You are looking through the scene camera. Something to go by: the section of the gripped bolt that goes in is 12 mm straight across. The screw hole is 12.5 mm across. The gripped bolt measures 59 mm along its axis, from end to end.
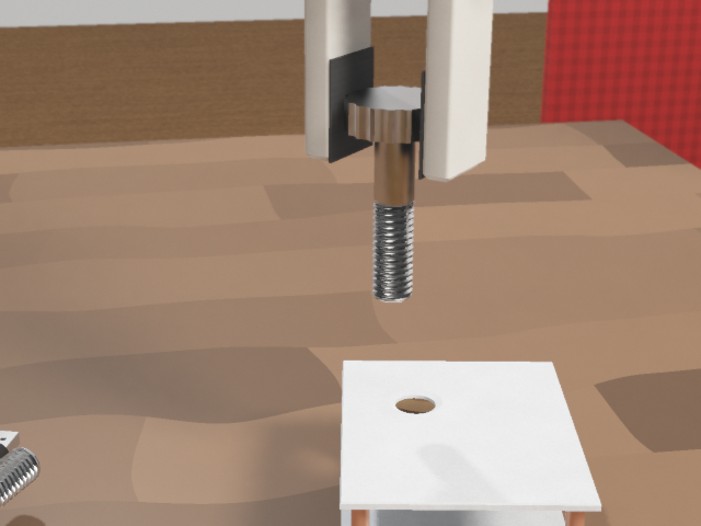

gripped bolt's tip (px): (392, 295)
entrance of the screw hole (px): (415, 401)
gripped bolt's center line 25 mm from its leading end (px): (393, 214)
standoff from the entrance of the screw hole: 35.5 mm
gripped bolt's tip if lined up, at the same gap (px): (418, 293)
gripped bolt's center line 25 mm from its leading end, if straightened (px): (393, 214)
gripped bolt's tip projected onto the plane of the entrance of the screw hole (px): (390, 403)
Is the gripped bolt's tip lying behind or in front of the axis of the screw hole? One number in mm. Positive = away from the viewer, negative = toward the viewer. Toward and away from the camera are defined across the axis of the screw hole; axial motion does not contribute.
-1.9
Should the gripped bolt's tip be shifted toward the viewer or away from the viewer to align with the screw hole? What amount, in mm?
1.9 mm away
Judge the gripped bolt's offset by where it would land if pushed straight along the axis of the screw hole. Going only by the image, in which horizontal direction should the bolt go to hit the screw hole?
Rightward
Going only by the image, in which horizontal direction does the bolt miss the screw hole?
Leftward
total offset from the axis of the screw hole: 7.9 mm
